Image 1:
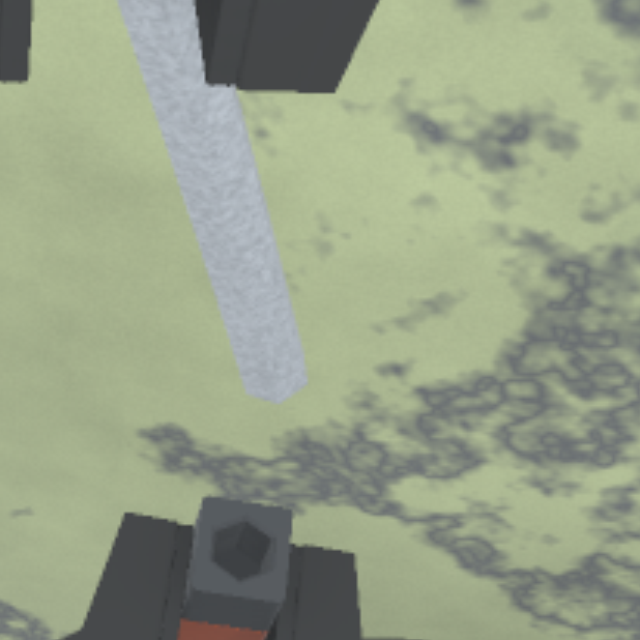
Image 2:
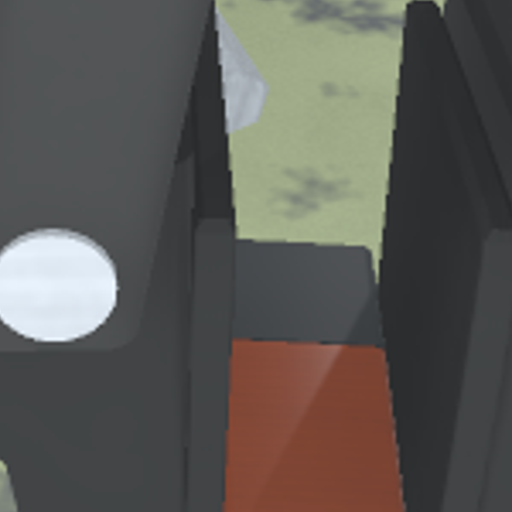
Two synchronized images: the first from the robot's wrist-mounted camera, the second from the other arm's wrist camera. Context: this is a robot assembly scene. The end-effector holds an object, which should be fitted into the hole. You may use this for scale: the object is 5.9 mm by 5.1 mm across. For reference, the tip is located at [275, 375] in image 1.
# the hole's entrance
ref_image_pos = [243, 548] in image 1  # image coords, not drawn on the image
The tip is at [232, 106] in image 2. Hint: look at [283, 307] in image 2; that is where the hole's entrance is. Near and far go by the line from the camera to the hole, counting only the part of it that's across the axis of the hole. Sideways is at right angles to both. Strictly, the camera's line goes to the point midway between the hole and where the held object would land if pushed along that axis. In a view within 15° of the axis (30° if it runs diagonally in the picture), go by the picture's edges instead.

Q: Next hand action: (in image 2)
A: Swing the object's rear end 18 degrees right and 3 degrees farther from the camera, pivoting on its tip. Roll it 10 degrees clockwise, as seen from its rear end. Move the object 2.3 mm right and 3.9 mm closer to the camera. Then push it straight in.
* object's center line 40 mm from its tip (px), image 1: [178, 43]
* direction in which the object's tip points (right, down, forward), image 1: [0.30, 0.53, 0.80]
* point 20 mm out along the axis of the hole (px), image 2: [267, 106]
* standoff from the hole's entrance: 25.6 mm
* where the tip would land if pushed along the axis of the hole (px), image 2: [246, 356]
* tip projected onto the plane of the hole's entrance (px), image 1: [229, 507]

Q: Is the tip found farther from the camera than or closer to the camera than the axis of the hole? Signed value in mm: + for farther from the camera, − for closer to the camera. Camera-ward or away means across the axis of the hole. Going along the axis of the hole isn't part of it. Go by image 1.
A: +3.6

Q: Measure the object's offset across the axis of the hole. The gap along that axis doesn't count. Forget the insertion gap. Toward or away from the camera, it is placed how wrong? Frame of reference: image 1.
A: Too far away from the camera
